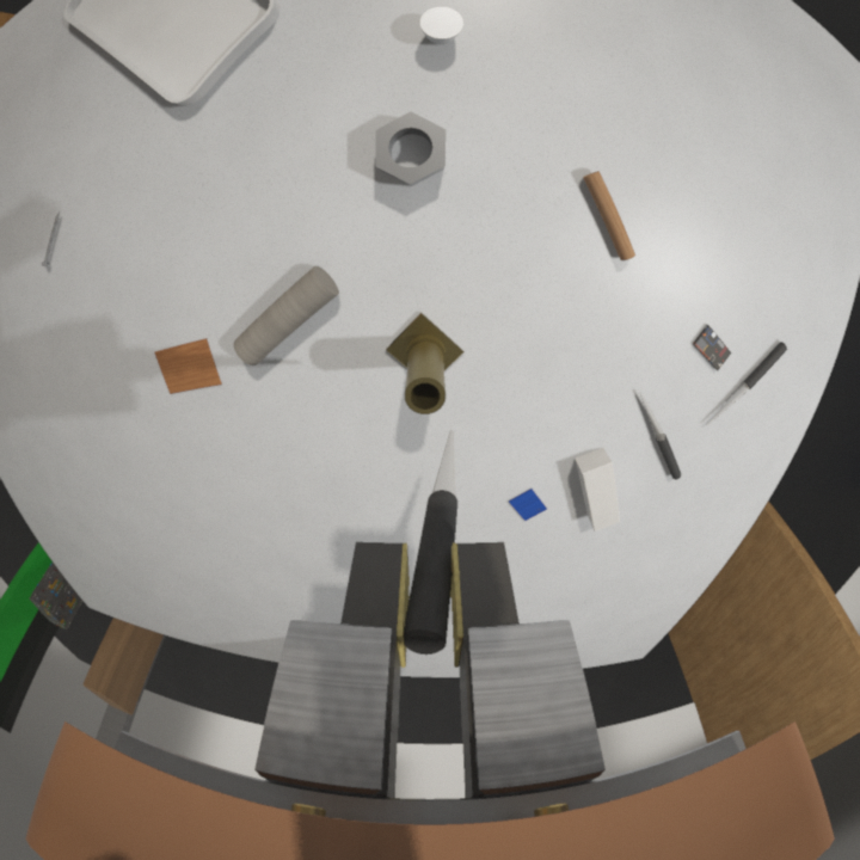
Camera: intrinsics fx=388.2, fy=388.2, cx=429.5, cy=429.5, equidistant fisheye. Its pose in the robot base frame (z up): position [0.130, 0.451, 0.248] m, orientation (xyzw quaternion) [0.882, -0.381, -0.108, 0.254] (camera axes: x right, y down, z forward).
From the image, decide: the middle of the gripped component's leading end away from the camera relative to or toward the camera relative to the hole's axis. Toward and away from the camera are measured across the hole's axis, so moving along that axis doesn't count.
away
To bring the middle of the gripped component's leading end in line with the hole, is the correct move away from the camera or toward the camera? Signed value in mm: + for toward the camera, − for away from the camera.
4
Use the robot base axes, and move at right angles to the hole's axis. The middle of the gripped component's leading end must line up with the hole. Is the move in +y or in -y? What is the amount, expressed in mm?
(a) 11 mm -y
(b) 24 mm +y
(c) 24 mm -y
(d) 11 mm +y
d
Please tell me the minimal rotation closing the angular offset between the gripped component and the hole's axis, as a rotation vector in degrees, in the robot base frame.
[9, 0, 0]
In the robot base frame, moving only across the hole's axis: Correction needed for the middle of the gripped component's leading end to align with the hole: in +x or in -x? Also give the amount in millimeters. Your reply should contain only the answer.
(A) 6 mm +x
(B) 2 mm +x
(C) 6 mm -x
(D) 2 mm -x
C
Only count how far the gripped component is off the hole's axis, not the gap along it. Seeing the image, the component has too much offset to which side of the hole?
The right
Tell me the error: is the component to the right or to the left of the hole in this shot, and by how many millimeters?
To the right, 12 millimeters
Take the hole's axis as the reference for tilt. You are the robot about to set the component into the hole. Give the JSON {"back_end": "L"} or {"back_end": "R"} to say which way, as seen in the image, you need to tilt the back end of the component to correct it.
{"back_end": "R"}
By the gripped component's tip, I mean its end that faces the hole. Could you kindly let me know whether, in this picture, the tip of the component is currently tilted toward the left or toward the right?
The tip is tilted toward the right.
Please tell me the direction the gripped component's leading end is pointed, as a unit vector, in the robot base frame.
[-0.01, -0.15, -0.99]
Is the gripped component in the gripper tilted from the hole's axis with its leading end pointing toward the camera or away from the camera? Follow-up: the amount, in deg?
away, 6.6°
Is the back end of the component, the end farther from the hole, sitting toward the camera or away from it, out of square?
Toward the camera
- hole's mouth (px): (425, 396)
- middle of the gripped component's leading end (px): (451, 431)
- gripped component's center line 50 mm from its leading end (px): (443, 493)
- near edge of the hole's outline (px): (424, 382)
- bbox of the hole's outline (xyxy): [410, 382, 440, 409]
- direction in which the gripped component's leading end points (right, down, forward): [0.10, -0.43, 0.90]
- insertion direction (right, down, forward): [0.00, -0.53, 0.85]
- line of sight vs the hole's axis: 27.2°
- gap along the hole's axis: 29 mm
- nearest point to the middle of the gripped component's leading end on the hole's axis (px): (424, 425)
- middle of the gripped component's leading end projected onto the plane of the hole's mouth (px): (448, 402)
